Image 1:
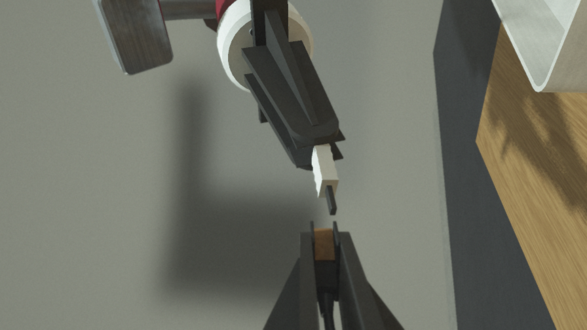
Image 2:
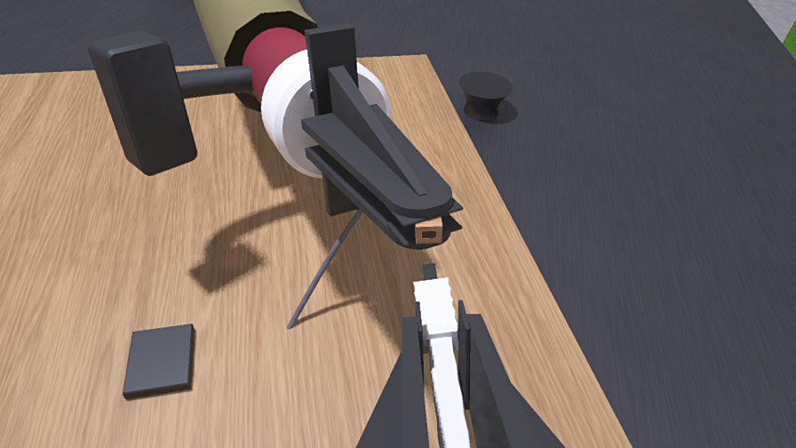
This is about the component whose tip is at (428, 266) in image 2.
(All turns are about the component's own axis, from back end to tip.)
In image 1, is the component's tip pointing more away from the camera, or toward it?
toward

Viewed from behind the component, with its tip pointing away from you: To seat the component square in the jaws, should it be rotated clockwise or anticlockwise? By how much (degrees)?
6 degrees clockwise
